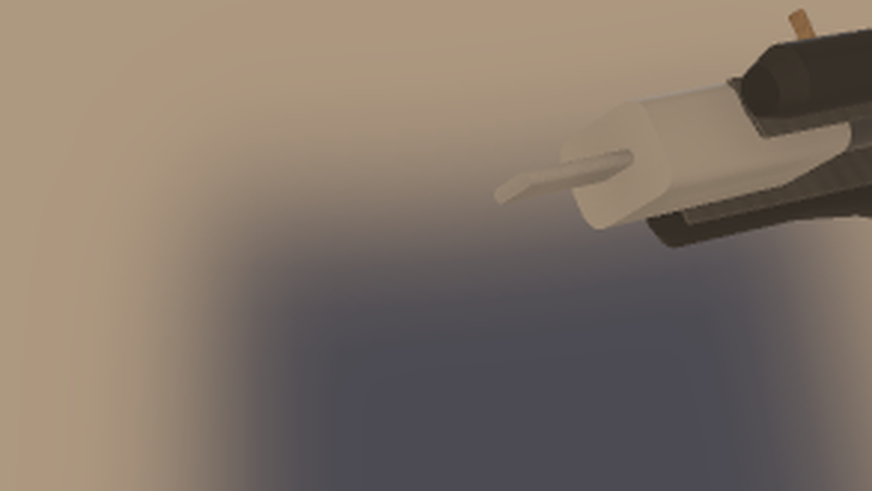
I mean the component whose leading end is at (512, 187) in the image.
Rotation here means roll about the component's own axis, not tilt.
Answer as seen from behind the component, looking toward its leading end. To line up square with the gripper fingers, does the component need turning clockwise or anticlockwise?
clockwise
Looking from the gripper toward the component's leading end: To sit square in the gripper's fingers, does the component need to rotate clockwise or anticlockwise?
clockwise
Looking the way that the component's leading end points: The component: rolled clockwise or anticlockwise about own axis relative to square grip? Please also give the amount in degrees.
anticlockwise, 14 degrees
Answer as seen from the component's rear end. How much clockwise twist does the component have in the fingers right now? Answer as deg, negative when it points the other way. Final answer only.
-14
